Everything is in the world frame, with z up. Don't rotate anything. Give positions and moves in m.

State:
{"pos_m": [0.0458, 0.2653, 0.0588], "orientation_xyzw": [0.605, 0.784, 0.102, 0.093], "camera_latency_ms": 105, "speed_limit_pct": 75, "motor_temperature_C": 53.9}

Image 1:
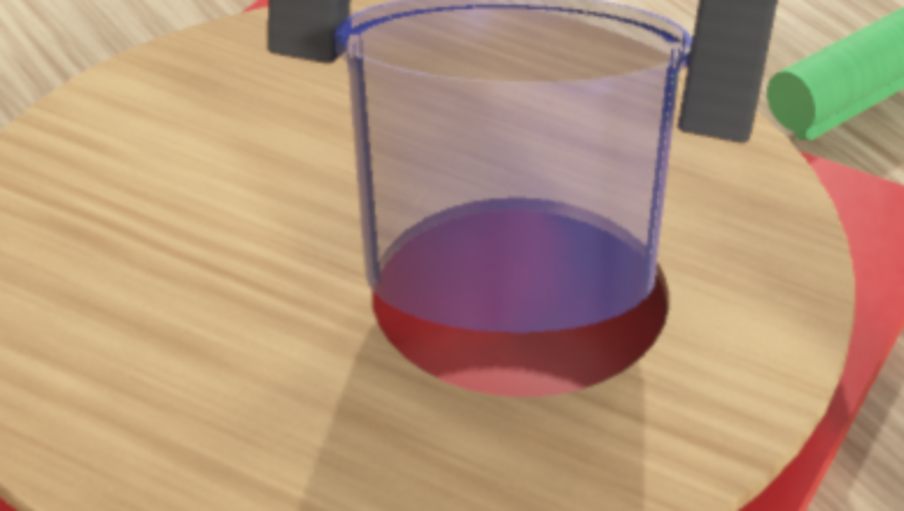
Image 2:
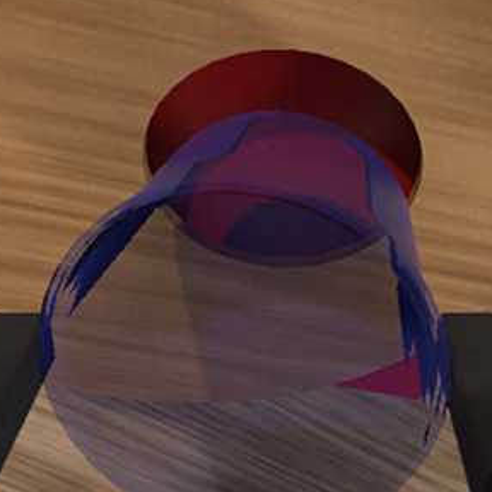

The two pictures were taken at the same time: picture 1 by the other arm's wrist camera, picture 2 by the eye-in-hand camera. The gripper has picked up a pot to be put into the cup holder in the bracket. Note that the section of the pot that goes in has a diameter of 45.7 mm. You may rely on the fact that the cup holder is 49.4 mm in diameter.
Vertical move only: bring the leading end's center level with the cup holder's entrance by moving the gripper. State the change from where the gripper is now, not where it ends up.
[0.0000, 0.0000, -0.0099]
